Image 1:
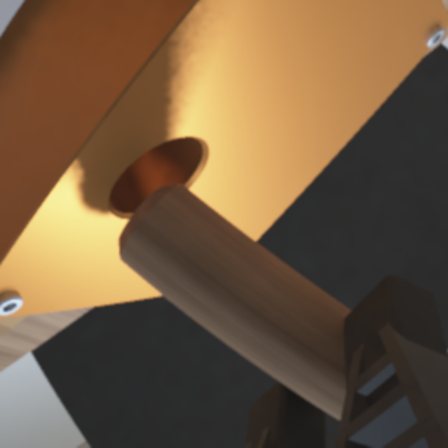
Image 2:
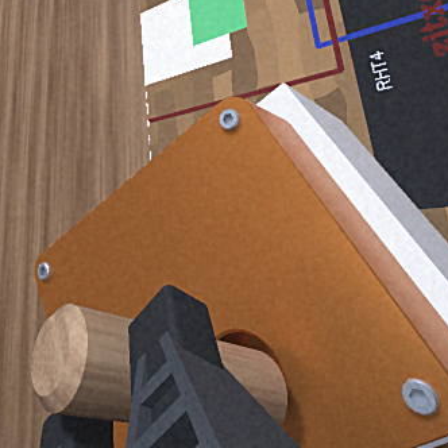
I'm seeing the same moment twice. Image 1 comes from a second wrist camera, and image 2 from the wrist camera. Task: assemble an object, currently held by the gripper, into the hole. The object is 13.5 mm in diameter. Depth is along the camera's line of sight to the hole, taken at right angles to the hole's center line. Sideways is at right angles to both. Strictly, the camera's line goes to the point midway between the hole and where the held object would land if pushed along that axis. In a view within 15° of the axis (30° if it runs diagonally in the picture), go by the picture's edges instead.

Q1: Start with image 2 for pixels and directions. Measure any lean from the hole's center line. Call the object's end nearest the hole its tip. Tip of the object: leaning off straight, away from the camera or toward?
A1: Toward
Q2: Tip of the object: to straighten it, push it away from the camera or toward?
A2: Away
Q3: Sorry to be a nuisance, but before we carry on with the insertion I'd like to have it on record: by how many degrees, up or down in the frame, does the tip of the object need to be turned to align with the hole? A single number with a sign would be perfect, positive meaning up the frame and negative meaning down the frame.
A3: +20°
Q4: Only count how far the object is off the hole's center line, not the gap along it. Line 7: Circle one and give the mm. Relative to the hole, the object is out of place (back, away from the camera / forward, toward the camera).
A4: Forward, toward the camera, 3.6 mm
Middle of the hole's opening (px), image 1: (160, 179)
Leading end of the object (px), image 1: (142, 214)
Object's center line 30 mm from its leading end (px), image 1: (321, 350)
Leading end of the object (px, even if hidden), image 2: (261, 393)
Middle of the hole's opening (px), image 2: (243, 377)
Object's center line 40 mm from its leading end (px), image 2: (76, 358)
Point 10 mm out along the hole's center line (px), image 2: (218, 389)
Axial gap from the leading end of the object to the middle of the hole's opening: 3.2 mm
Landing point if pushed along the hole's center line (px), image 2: (268, 389)
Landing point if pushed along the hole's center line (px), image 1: (129, 196)
